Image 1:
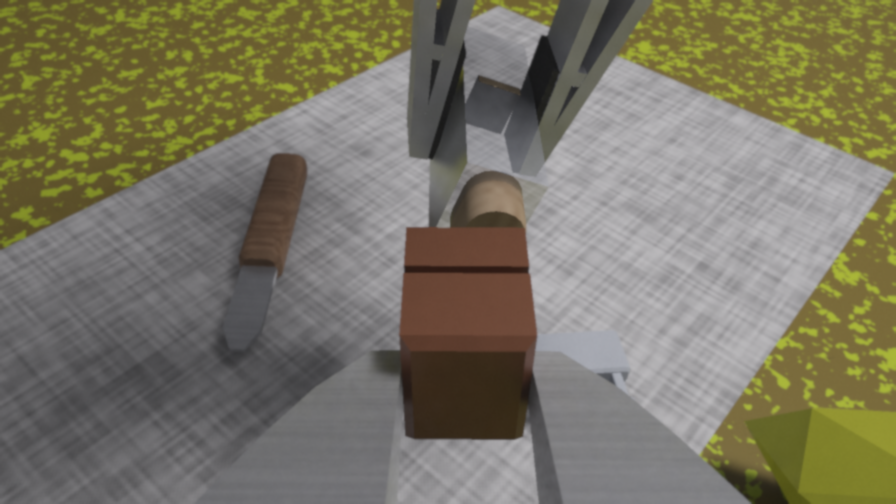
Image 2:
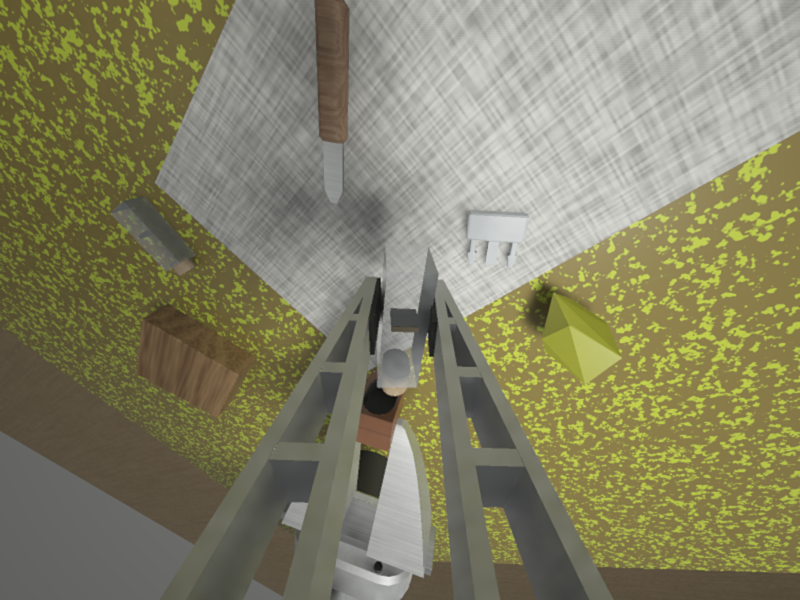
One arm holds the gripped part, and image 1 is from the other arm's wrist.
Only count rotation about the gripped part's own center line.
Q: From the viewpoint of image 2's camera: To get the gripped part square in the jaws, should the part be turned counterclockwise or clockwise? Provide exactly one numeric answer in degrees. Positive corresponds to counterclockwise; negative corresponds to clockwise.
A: -6.0
